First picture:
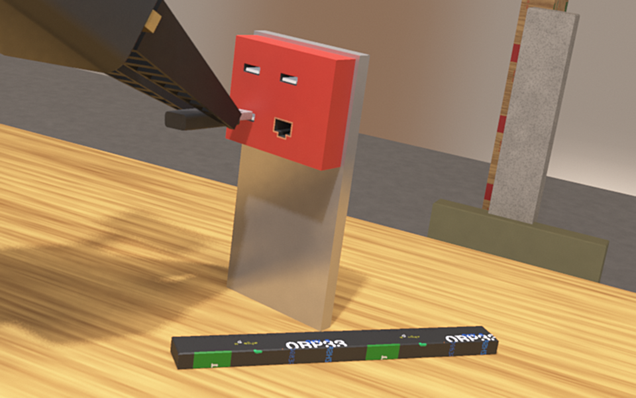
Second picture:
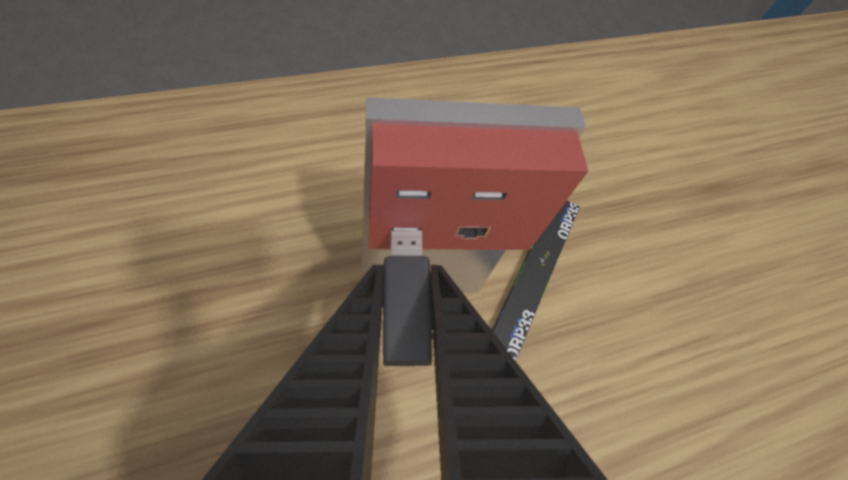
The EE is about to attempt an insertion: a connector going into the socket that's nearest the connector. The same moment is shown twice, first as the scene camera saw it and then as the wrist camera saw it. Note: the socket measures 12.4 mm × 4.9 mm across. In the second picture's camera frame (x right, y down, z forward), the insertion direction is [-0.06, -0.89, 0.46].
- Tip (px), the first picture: [245, 114]
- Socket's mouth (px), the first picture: [246, 115]
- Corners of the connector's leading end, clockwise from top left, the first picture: [237, 108], [252, 111], [252, 119], [237, 116]
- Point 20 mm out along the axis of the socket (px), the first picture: [221, 118]
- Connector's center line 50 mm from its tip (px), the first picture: [177, 120]
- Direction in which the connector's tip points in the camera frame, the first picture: [0.65, -0.14, 0.74]
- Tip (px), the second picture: [406, 232]
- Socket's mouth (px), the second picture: [406, 231]
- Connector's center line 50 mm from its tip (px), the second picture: [407, 359]
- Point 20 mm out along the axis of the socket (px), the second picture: [408, 277]
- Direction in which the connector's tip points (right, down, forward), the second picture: [-0.03, -0.89, 0.46]
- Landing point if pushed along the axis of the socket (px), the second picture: [406, 229]
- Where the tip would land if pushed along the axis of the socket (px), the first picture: [246, 113]
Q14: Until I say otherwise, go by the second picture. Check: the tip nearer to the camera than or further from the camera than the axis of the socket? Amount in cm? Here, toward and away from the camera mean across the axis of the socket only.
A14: Nearer, 0.1 cm
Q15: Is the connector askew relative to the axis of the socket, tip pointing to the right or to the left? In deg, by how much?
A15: Right, 2°
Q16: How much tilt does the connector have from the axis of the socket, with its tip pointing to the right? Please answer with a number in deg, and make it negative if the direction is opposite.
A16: 2
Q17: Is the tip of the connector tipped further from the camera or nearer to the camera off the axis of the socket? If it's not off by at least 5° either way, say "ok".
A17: ok
